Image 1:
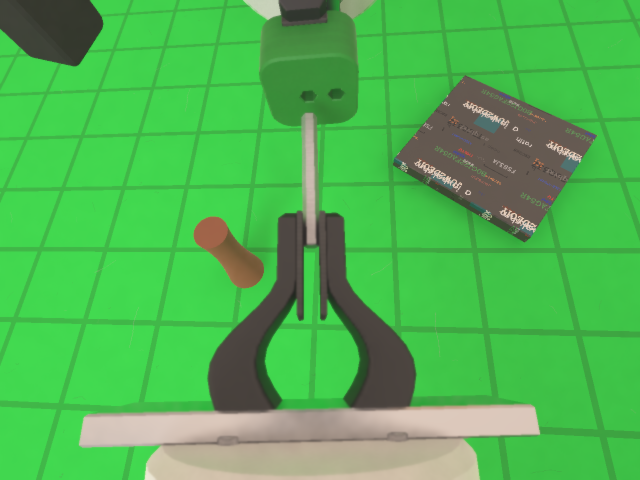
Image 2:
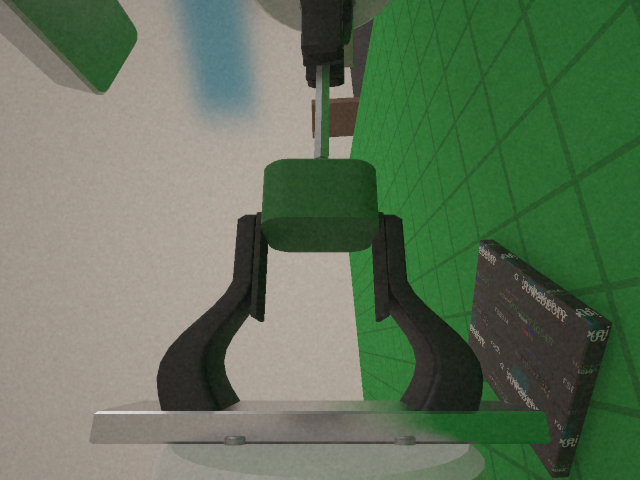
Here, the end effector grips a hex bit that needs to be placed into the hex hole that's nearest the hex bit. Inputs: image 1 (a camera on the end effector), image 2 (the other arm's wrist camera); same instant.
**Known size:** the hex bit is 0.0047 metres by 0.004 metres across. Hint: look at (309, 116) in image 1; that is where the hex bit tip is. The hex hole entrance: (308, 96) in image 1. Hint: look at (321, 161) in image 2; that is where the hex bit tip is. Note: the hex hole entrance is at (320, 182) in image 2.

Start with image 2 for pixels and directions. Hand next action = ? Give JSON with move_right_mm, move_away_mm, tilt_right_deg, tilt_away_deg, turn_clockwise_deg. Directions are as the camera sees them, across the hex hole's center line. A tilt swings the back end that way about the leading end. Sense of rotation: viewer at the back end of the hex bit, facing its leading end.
{"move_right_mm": -0.1, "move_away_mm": -0.1, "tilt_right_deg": -1, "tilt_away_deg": 0, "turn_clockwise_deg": -6}
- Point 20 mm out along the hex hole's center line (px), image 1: (309, 153)
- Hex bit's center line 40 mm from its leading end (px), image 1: (311, 242)
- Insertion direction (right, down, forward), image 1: [-0.02, -0.95, 0.32]
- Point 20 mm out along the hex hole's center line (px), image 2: (320, 123)
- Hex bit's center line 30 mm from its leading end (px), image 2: (322, 79)
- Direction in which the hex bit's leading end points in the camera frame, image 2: [-0.02, 0.94, -0.33]
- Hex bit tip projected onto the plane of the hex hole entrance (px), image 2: (321, 183)
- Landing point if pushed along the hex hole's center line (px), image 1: (309, 97)

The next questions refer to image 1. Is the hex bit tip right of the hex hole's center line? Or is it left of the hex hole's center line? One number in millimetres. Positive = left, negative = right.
-0.1

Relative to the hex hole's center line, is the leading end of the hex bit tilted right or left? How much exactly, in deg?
0°
